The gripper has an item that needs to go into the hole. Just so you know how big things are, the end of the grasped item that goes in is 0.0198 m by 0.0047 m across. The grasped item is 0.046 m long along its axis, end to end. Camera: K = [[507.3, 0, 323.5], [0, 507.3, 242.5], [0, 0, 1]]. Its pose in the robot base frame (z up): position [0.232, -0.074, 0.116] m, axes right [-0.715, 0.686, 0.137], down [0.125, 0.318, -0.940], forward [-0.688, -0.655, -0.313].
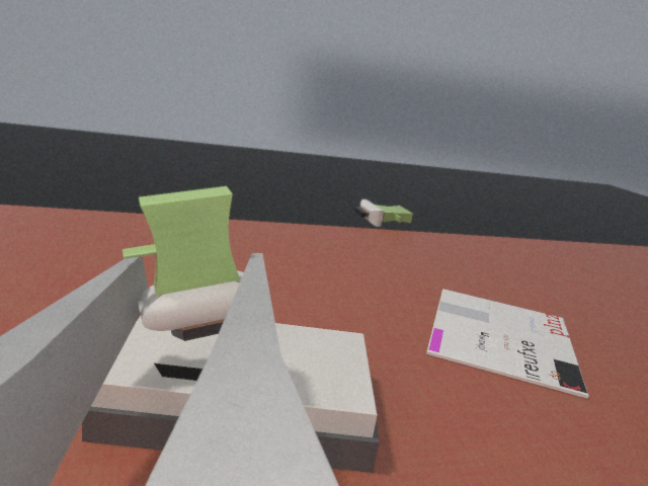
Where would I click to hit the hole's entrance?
(188, 373)
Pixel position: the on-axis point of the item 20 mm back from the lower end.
(196, 277)
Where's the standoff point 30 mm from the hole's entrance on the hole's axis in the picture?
(193, 287)
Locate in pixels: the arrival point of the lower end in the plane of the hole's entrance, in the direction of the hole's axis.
(201, 364)
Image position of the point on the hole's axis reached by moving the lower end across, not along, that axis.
(190, 341)
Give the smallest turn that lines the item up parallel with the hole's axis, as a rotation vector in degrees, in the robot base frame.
[-3, -10, 0]
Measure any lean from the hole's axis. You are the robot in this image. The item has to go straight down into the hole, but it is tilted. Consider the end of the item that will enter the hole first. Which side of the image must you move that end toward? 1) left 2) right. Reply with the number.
1
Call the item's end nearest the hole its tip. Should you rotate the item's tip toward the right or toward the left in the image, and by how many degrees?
Toward the left, 10°
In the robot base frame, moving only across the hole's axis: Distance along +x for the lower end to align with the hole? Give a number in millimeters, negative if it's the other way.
6.4
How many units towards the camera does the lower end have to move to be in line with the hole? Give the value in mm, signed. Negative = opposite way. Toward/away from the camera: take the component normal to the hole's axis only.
5.4
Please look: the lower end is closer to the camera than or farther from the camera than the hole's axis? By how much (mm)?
5.4 mm farther
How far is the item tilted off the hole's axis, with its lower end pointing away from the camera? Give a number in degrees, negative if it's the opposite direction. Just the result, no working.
3
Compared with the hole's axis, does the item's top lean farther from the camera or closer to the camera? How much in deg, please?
3 degrees closer
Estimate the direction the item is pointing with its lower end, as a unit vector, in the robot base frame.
[-0.17, 0.05, -0.98]
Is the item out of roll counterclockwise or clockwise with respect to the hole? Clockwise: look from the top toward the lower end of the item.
counterclockwise
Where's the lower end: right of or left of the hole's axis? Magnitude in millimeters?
4.1 mm right
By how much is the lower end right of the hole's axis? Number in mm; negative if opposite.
4.1
